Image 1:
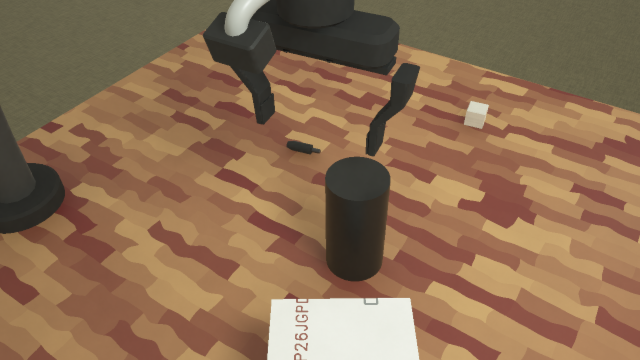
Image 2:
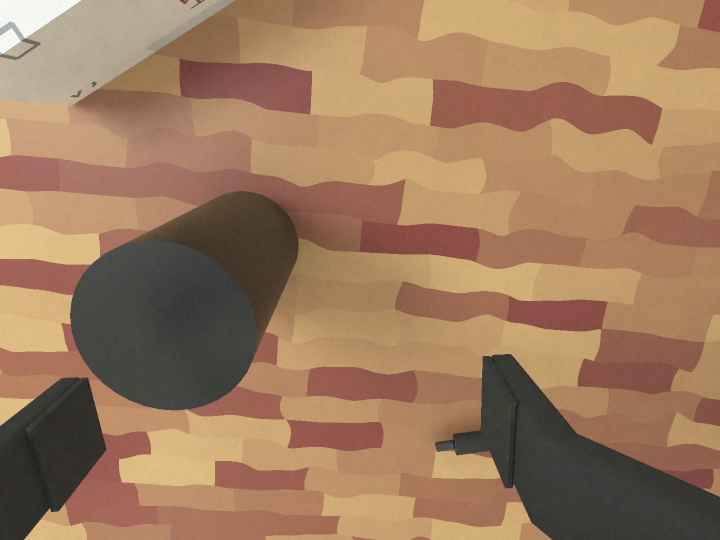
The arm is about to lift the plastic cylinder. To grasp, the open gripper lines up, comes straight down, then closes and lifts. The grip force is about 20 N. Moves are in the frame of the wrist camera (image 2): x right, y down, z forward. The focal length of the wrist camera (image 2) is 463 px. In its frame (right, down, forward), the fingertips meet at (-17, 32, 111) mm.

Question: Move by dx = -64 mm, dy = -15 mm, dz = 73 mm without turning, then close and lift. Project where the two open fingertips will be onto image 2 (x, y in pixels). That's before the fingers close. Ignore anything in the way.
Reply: (41, 318) and (271, 306)

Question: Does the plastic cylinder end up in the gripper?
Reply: No.
